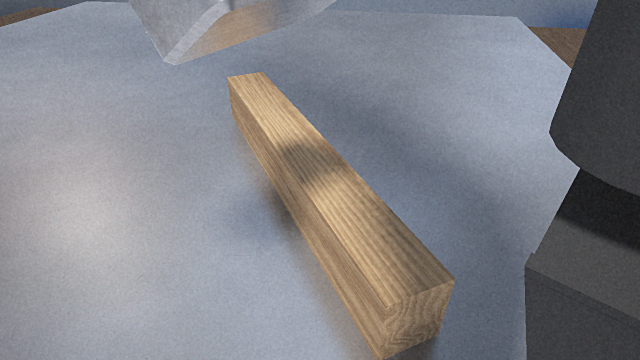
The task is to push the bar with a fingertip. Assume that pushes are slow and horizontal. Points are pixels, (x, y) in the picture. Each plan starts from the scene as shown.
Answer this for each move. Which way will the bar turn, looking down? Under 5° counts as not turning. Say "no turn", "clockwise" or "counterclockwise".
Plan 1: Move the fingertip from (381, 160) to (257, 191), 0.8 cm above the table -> clockwise
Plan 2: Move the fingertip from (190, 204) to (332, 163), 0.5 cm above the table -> clockwise
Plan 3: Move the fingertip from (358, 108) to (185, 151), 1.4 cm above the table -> counterclockwise
